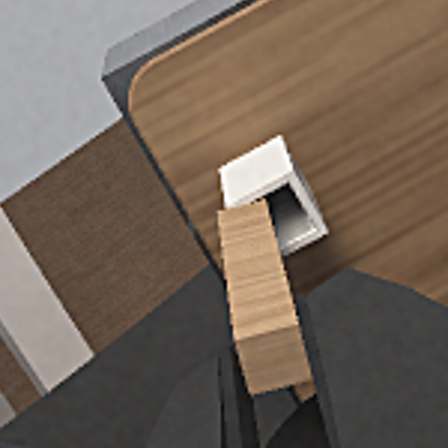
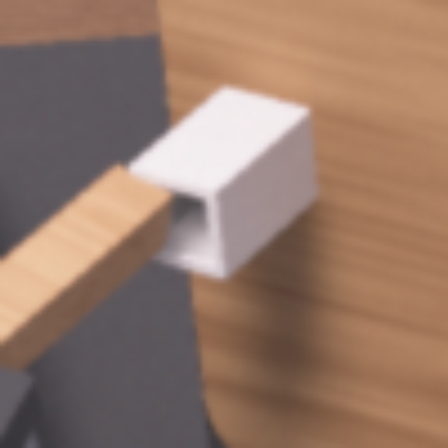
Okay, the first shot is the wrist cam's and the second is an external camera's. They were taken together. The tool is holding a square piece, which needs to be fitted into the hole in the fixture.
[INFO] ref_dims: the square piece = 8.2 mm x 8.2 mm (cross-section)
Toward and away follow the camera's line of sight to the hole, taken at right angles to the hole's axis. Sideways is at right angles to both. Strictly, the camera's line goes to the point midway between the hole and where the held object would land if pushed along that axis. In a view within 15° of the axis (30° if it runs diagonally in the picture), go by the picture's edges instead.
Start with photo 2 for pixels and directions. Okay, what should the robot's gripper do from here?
Turn the square piece 14° counterclockwise, as seen from its rear end. Move the square piece 4 mm down in the image and 3 mm towards the camera. Then guide it straight in.
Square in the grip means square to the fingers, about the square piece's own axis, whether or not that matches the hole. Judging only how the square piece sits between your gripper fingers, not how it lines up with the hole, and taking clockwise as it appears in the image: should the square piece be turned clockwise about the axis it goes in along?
No
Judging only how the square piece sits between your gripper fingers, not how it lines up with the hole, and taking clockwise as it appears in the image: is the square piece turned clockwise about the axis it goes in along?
Yes
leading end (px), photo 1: (247, 227)
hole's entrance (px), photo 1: (277, 219)
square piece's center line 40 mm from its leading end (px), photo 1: (268, 331)
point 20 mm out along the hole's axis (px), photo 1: (290, 265)
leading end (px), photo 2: (141, 205)
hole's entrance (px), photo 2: (177, 223)
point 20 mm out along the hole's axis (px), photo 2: (83, 304)
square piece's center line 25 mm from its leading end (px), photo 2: (23, 306)
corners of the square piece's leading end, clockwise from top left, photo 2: (117, 165), (172, 194), (165, 245), (111, 216)
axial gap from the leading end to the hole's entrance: 0 mm
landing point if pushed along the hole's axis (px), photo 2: (142, 205)
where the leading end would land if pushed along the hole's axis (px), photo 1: (247, 227)
